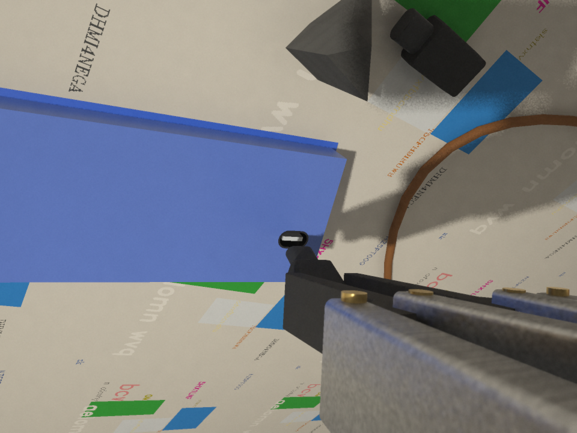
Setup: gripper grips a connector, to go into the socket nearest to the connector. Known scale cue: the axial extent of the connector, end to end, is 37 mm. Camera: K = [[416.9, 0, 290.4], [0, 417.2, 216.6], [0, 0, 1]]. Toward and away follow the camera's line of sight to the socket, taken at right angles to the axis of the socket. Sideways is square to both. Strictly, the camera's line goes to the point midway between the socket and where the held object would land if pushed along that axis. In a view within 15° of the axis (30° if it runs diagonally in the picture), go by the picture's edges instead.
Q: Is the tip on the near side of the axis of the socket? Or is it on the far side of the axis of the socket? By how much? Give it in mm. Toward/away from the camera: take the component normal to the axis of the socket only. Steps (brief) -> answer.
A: Tip at (298, 251), socket at (293, 239)
Gap along the axis ≈ 9.4 mm
Pushed straight in, it lands at (289, 239)
Its miss has a component of 2.3 px to the near side
Scale that way ≈ 2.04 px/mm
Offset = 2.3 / 2.04 = 1.1 mm
Final answer: 1.1 mm to the near side
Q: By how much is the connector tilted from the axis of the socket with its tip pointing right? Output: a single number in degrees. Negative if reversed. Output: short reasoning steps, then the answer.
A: Tip at (298, 251)
10 mm back along its center line: (308, 269)
If it were straight, that would be at (309, 266)
The difference has a component of 2.3 px left
At about 2.83 px/mm, that's 2.3 / 2.83 = 0.8 mm
Its rear end leans asin(0.8 / 10) = 5° that way, so its tip points right
Final answer: 5
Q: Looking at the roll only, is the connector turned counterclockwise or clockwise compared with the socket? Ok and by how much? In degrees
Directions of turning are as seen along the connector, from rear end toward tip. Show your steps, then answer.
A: Across its tip, its midline runs from (285, 251) to (311, 252)
Matched to the socket, that would run from (285, 251) to (311, 252)
So it's rolled about 0°
Final answer: 0°
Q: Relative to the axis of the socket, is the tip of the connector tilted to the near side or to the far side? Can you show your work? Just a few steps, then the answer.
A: If it were straight, the connector would be seen about 39° from end-on
It's seen about 44° from end-on
Its rear end leans 44 - 39 = 5° to the far side, so its tip points to the near side
Final answer: Near side
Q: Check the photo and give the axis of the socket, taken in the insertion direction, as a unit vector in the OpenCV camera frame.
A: [-0.36, -0.44, 0.82]
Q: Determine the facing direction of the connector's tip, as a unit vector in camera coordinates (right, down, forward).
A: [-0.33, -0.54, 0.77]
